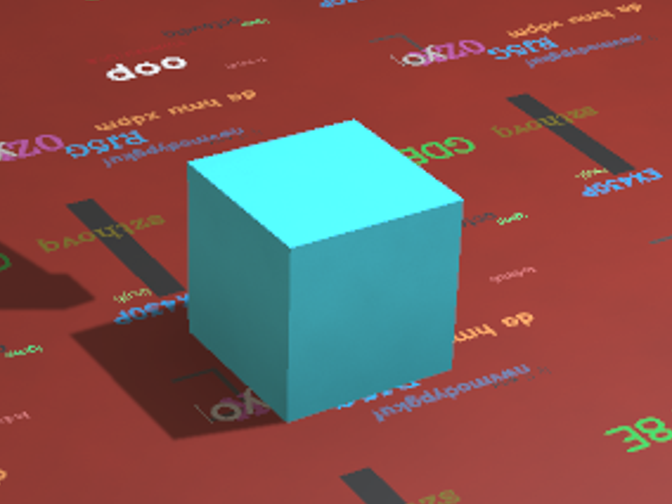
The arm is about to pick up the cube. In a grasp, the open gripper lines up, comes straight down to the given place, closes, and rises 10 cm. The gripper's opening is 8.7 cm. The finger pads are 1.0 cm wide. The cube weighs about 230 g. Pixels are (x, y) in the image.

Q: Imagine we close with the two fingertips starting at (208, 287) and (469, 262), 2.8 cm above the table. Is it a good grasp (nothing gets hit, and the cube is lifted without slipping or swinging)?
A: Yes
